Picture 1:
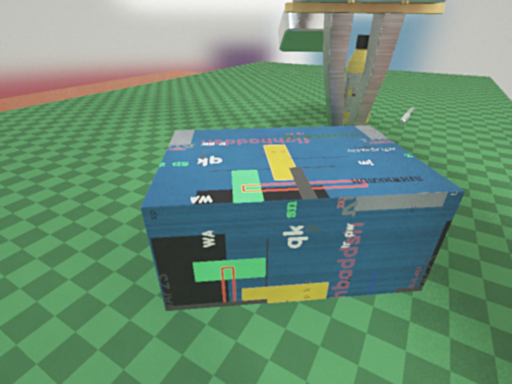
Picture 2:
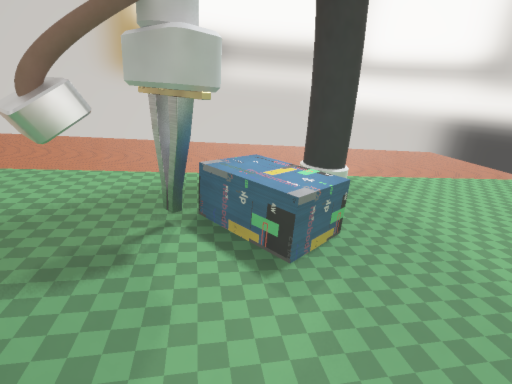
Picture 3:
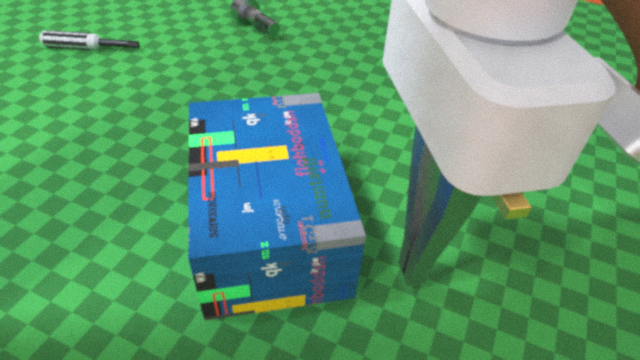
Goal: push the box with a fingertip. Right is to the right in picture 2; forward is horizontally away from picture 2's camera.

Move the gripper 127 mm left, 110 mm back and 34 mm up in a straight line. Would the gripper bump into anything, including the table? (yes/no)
no
